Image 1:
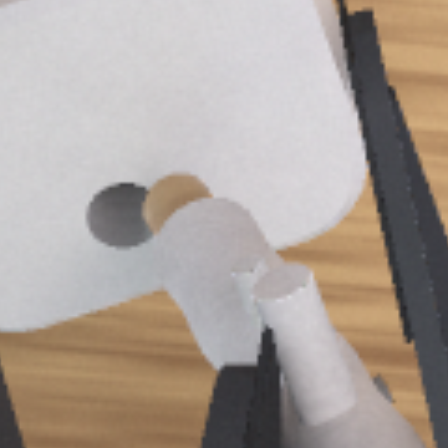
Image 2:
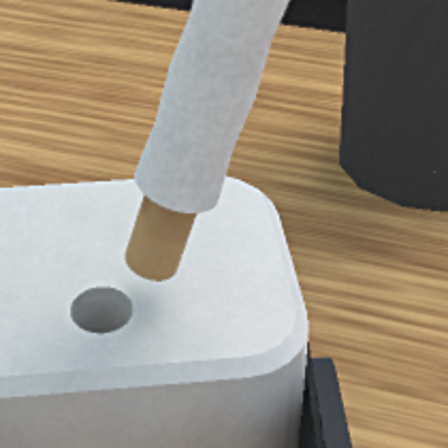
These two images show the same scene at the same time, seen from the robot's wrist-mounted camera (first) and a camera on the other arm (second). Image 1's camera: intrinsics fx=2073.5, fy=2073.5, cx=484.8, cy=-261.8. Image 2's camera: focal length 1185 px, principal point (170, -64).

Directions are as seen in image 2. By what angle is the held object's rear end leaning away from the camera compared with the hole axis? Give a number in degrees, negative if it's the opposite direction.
5

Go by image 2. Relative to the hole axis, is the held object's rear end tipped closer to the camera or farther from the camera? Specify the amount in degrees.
5 degrees farther

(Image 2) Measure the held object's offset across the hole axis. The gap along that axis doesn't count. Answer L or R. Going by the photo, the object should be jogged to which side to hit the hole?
L

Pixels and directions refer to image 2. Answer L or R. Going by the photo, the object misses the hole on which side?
R

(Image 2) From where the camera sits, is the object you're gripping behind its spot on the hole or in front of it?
Behind

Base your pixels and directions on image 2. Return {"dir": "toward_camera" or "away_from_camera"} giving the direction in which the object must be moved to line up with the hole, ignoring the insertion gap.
{"dir": "toward_camera"}
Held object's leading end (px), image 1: (175, 203)
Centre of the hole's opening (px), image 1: (124, 215)
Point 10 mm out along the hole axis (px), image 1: (123, 280)
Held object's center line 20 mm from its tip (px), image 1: (241, 299)
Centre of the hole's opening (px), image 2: (101, 309)
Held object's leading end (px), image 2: (150, 263)
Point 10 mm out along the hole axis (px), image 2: (99, 237)
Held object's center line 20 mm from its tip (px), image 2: (204, 105)
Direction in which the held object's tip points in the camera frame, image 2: [-0.28, 0.89, 0.35]
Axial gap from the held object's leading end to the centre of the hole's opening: 4.1 mm
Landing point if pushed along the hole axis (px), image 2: (150, 292)
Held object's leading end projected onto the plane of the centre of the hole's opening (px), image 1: (175, 178)

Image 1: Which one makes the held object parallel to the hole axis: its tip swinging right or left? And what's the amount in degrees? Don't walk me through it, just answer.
14 degrees right

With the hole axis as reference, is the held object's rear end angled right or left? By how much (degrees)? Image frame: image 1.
14 degrees right

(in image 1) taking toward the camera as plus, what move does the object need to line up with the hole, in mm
-3.6 mm

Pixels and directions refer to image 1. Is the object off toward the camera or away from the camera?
toward the camera

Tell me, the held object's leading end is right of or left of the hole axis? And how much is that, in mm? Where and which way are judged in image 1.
4.5 mm right
